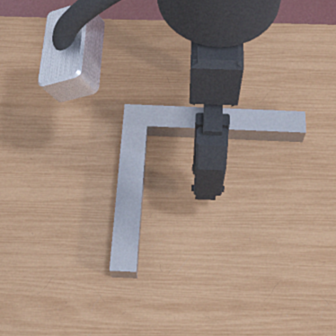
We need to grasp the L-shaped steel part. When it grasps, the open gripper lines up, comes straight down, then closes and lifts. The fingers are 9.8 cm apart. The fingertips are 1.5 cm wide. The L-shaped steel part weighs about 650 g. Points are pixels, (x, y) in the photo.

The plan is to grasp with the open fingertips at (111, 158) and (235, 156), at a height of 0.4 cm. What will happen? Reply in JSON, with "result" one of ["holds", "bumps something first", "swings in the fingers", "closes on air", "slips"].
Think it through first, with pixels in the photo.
Way in: clear.
The fingers overlap it by 1.2 cm from their tips.
Width at the pads: 1.8 cm
Once gripped, the pads press on it head-on.
Weight: about 650 g
Center of mass: (177, 156), 3.4 cm horizontally from the middle of where it's gripped
The pads can hold that.
Answer: {"result": "holds"}
